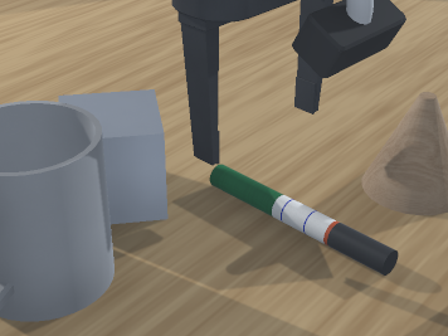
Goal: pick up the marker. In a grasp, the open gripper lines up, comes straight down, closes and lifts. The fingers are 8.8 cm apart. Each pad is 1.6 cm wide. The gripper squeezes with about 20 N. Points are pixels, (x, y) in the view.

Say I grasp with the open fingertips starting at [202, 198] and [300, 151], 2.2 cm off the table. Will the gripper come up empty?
Yes.
